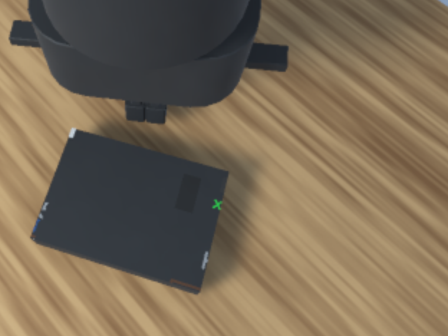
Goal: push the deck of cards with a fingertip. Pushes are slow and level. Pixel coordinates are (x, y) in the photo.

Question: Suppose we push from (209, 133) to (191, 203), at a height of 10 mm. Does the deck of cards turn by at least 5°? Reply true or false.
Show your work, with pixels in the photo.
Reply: In the photo, it goes mostly down.
The center of mass is at (132, 208).
The push's line passes right of the center of mass.
Pushing down, right of the center of mass, turns it clockwise.
Answer: true
